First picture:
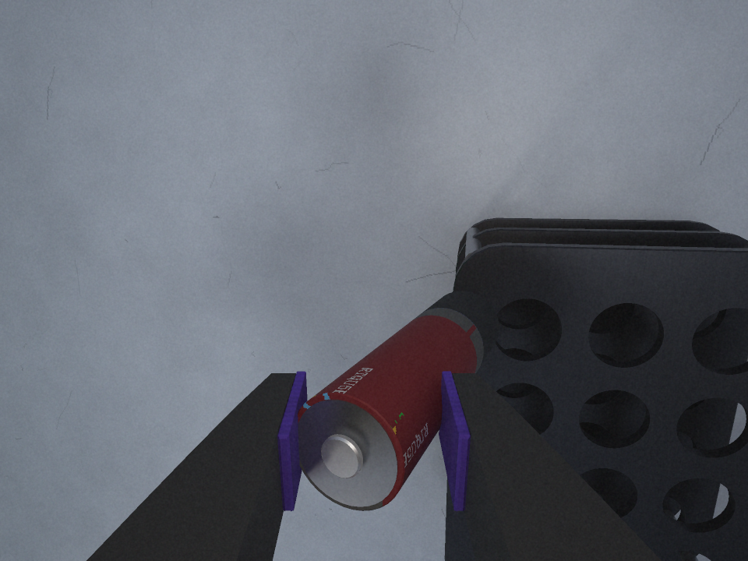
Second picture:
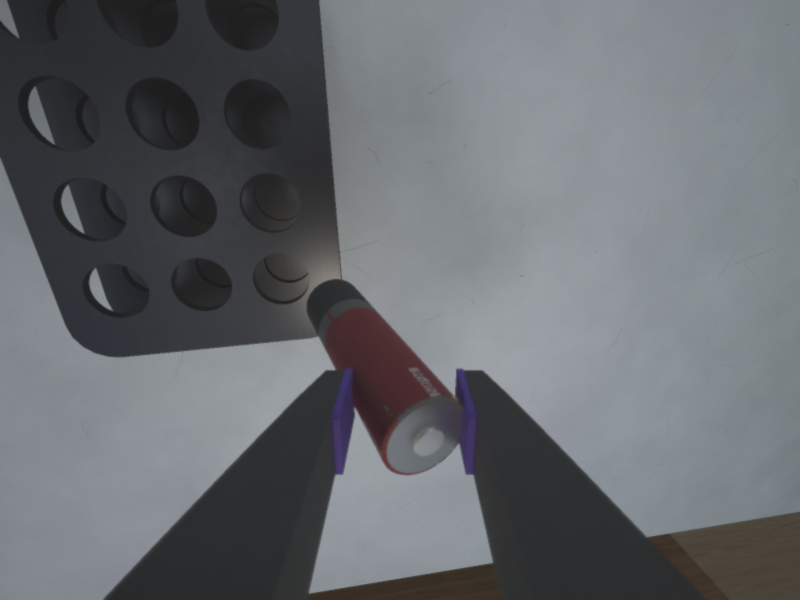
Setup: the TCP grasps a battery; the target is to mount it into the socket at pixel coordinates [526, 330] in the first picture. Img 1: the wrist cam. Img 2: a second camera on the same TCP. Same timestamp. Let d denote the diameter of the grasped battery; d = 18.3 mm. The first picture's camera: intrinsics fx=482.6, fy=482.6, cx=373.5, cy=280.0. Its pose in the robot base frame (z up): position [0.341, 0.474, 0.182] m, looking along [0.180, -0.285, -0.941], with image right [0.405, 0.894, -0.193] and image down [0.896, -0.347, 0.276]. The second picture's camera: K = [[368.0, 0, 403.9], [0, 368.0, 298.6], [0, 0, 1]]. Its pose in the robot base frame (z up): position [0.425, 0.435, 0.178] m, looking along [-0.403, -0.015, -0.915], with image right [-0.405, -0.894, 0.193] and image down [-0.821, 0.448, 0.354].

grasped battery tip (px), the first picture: (464, 324)
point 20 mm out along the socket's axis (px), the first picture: (535, 361)
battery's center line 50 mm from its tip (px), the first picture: (386, 408)
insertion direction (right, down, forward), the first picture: [0.19, -0.28, 0.94]
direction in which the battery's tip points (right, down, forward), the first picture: [0.43, -0.20, 0.88]
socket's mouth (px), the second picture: (281, 279)
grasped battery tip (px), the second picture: (333, 304)
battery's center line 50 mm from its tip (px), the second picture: (394, 391)
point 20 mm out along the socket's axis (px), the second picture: (274, 299)
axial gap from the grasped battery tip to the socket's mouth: 13.3 mm
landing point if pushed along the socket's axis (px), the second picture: (333, 291)
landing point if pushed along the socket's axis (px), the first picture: (464, 307)

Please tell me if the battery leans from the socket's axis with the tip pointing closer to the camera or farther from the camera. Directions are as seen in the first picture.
farther

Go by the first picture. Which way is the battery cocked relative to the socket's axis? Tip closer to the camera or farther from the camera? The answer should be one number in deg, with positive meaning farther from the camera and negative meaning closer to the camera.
6

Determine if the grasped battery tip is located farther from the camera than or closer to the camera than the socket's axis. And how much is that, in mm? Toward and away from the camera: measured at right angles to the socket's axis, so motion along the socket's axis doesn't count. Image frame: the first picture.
closer, 8.7 mm

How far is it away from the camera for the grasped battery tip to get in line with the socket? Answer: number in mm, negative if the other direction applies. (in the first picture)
8.7

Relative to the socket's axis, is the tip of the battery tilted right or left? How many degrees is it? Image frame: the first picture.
right, 13 degrees

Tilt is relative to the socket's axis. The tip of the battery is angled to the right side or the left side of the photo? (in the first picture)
It is angled to the right side.

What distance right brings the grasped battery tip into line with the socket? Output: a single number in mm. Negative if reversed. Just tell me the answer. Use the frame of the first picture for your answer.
16.2
